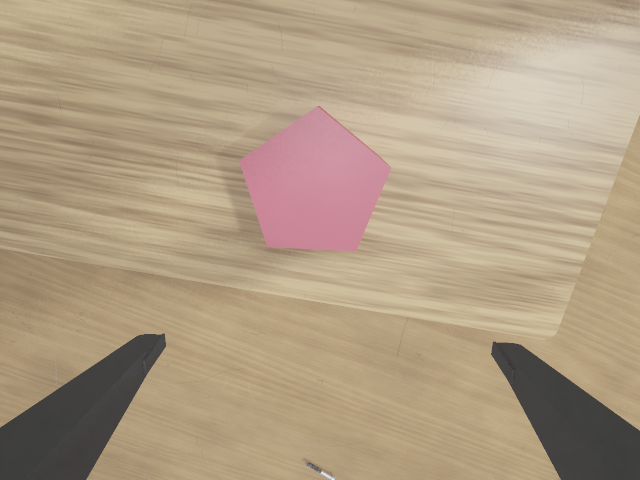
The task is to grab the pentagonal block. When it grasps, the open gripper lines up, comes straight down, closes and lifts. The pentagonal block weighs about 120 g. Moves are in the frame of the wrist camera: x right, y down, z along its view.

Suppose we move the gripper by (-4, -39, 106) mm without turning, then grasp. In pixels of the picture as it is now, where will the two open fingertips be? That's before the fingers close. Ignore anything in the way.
(229, 222) and (405, 225)

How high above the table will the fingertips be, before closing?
20 mm

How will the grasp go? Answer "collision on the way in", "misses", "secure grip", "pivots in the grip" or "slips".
secure grip

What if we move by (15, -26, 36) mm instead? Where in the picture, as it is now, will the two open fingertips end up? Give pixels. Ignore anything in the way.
(239, 247) and (493, 252)

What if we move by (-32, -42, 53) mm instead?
(133, 209) and (361, 213)
